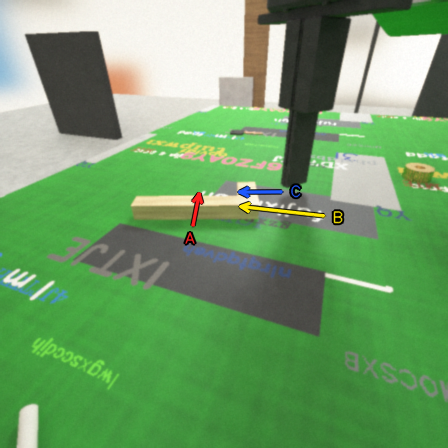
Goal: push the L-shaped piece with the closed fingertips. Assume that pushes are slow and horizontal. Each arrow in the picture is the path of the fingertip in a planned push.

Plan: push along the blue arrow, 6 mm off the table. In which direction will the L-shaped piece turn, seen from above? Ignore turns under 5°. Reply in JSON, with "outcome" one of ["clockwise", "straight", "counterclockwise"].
{"outcome": "counterclockwise"}

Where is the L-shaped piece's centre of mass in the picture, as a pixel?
(207, 204)
